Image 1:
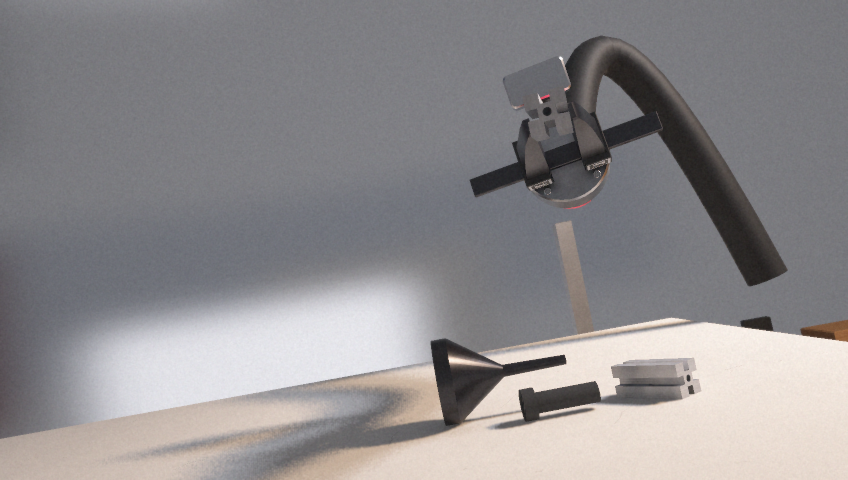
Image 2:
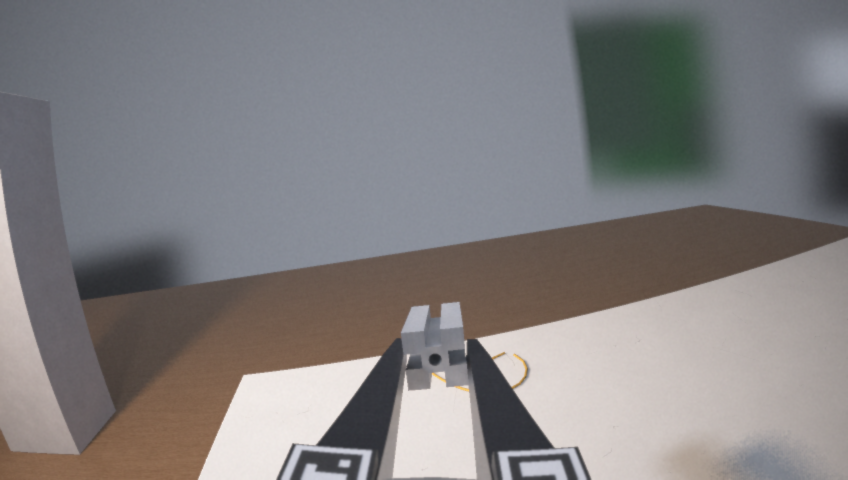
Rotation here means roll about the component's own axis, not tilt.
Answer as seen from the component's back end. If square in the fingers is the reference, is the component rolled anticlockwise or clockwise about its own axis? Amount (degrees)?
6.8° anticlockwise
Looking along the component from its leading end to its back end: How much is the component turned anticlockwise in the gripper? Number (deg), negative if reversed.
-6.8
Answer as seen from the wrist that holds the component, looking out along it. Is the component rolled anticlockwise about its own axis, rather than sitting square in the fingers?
yes
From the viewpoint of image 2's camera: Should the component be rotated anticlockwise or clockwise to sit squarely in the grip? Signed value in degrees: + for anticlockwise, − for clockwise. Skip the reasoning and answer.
-6.8
